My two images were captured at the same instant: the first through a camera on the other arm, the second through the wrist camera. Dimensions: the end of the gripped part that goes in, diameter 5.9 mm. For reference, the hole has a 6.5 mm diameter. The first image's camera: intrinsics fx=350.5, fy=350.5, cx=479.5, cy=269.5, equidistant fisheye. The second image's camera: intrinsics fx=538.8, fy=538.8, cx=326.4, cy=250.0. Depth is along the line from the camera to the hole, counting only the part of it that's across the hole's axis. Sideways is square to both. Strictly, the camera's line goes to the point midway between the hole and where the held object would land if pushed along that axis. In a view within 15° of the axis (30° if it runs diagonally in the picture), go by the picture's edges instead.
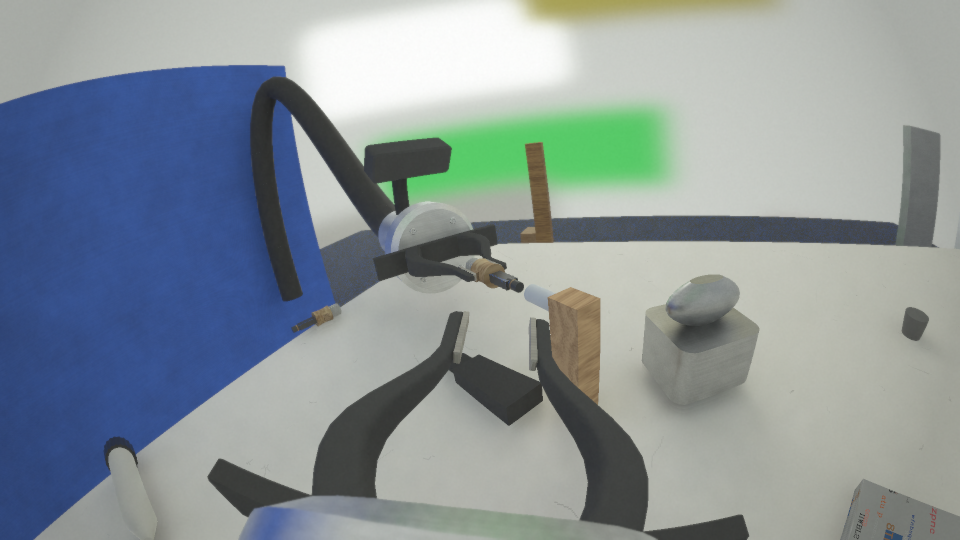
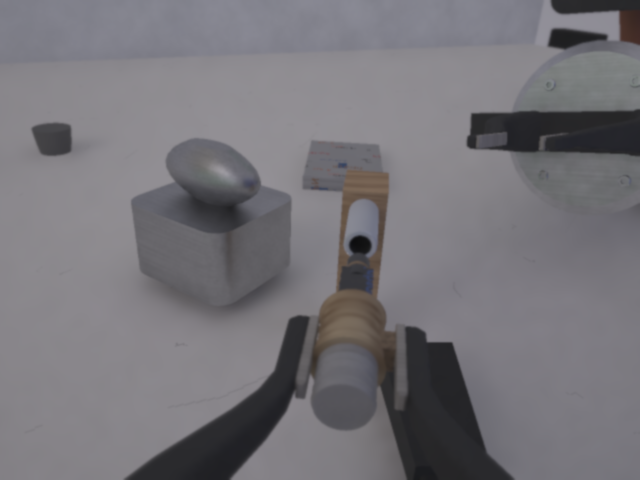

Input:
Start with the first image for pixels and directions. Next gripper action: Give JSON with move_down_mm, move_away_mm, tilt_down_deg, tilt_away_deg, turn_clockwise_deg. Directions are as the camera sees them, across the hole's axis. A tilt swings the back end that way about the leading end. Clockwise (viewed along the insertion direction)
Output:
{"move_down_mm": 0.0, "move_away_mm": 0.0, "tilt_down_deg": 0, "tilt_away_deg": 0, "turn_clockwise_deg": 0}
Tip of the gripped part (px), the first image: [519, 287]
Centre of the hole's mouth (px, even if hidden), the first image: [530, 292]
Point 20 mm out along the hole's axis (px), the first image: [508, 282]
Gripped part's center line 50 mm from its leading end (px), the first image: [474, 267]
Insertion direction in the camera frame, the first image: [0.49, 0.22, -0.84]
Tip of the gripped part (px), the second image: [358, 262]
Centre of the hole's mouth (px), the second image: [360, 245]
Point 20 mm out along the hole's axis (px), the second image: [356, 283]
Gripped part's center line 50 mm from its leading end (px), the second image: [344, 398]
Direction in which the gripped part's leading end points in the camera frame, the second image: [0.10, -0.47, 0.88]
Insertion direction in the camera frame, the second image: [0.10, -0.47, 0.88]
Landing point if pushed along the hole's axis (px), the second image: [360, 245]
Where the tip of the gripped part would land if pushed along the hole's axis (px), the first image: [530, 292]
